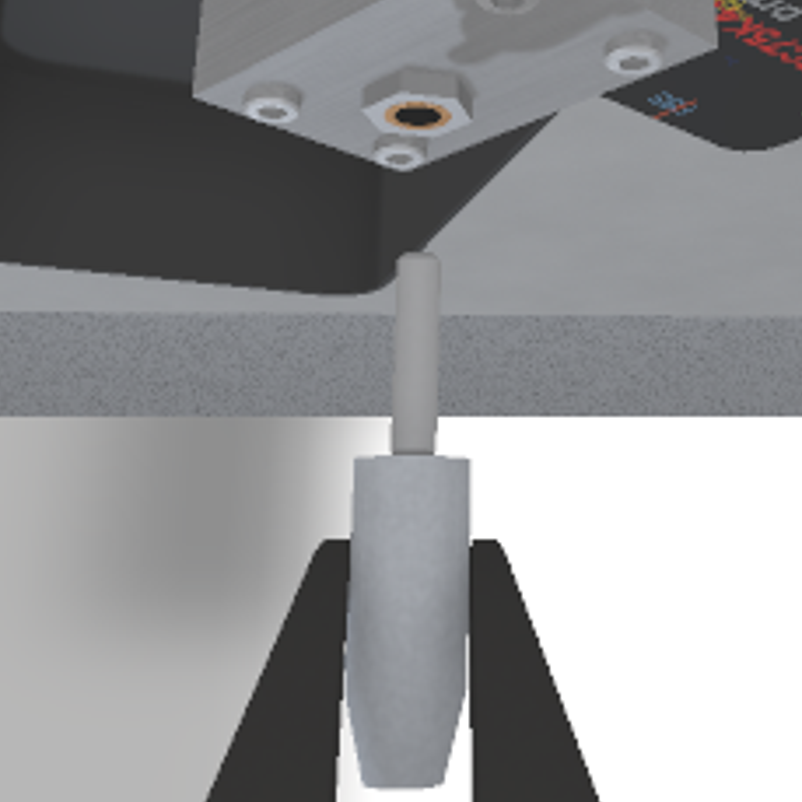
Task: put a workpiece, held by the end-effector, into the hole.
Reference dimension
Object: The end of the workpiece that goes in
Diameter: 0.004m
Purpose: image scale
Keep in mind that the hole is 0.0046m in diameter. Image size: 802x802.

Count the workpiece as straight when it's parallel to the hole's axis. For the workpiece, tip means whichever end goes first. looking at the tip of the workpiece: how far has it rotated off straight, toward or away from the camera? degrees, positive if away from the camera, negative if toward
-7.4°

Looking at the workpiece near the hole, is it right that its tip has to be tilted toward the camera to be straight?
No

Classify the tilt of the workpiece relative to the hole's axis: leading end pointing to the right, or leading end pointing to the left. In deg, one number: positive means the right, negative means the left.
0.2

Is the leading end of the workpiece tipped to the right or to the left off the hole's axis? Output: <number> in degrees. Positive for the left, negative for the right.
-0.2

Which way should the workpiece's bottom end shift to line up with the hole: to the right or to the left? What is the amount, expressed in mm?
0.5 mm left

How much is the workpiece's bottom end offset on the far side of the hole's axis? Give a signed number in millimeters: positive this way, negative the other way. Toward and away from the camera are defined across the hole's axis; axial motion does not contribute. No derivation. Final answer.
-0.6

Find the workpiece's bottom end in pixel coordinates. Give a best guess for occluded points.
(419, 254)

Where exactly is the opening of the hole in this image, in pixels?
(417, 115)

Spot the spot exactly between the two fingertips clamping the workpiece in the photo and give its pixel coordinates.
(410, 551)

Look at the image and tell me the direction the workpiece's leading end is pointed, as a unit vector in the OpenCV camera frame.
[0.00, -0.95, 0.33]

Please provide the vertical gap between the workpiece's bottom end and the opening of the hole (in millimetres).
14.1

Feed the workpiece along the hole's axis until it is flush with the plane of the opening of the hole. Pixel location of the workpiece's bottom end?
(423, 113)
